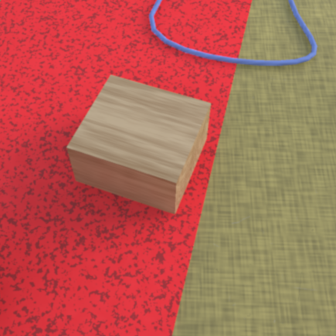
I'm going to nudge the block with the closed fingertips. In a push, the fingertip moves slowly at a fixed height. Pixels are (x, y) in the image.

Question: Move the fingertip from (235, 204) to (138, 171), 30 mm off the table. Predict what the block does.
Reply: It slides, and turns clockwise by about 25° (seen from above).
